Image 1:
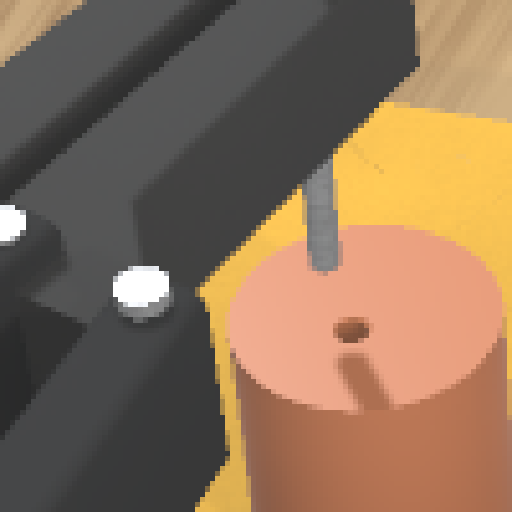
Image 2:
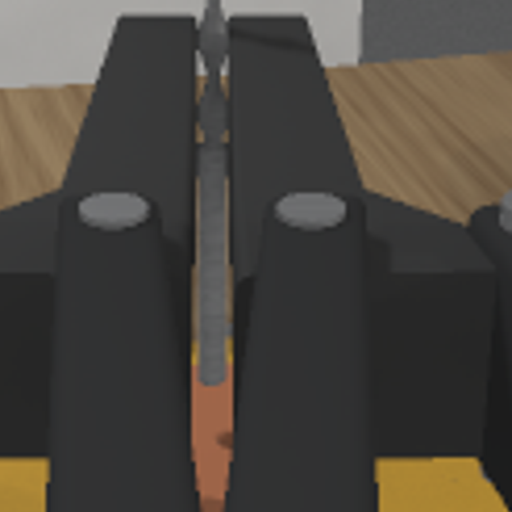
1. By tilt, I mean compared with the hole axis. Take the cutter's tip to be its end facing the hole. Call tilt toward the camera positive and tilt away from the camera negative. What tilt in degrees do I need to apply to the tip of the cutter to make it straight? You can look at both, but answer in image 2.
-2°
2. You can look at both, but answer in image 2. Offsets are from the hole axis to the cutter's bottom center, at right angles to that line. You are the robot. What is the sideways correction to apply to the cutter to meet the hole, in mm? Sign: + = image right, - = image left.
+2.4 mm
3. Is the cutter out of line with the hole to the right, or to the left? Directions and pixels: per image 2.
left
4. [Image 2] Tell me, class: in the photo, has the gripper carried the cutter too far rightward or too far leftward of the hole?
It has carried it too far leftward.
